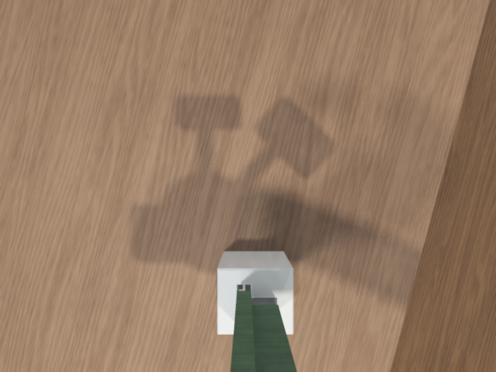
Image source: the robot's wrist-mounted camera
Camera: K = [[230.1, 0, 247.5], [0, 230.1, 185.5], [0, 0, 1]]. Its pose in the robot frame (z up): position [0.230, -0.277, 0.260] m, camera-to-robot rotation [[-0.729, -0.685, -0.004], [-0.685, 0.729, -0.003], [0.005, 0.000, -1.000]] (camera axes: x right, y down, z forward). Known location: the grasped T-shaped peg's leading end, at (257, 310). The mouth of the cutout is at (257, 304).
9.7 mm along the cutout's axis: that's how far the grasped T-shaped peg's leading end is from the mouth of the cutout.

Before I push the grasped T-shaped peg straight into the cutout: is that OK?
Yes. It's lined up and straight, so guide it straight in.
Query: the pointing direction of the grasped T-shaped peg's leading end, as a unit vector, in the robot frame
[0.01, 0.00, -1.00]
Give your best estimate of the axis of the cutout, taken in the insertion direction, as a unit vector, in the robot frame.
[0.00, 0.00, -1.00]
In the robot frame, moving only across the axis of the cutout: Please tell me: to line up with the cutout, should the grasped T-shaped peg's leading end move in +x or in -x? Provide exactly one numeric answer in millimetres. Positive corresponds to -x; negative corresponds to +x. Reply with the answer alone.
0.0
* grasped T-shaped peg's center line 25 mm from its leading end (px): (259, 328)
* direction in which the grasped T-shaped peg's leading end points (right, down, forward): [-0.01, 0.00, 1.00]
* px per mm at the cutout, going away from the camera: 1.1
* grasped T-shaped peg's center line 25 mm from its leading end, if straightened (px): (259, 328)
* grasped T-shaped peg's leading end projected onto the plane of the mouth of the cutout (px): (257, 304)
